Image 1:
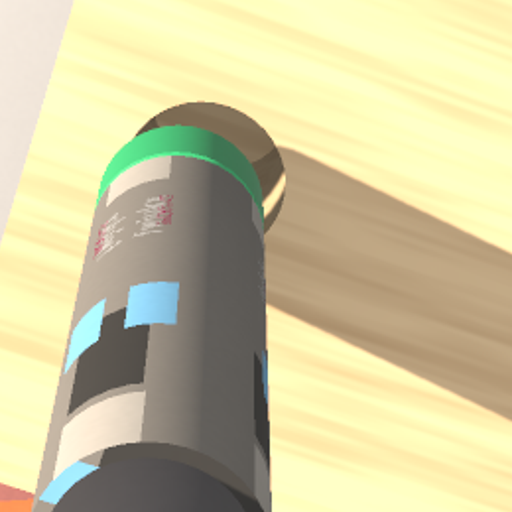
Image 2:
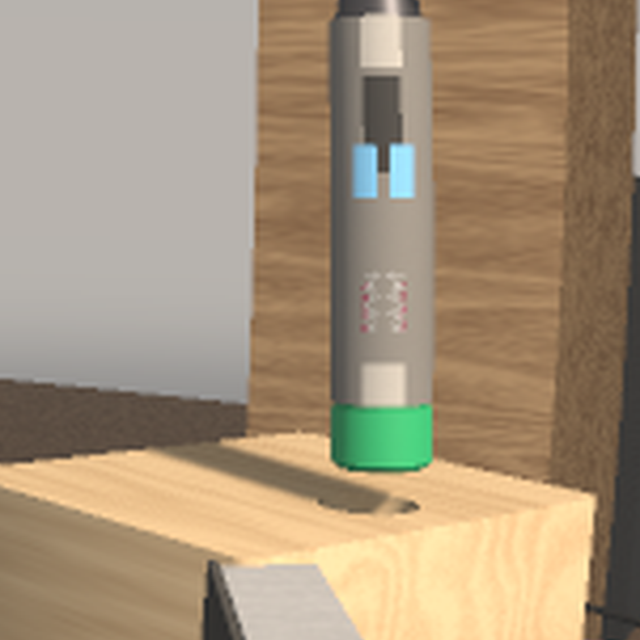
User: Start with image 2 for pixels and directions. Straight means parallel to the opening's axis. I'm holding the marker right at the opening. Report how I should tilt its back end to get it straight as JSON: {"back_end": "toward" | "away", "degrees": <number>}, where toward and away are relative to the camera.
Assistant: {"back_end": "toward", "degrees": 2}
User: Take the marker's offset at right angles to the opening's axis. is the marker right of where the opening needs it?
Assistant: yes
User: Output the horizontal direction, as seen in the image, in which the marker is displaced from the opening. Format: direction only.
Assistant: right
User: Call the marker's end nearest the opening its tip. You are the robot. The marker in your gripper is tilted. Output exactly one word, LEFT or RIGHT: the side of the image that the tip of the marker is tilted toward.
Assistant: RIGHT
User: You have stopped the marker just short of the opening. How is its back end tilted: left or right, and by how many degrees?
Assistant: Left, 2°
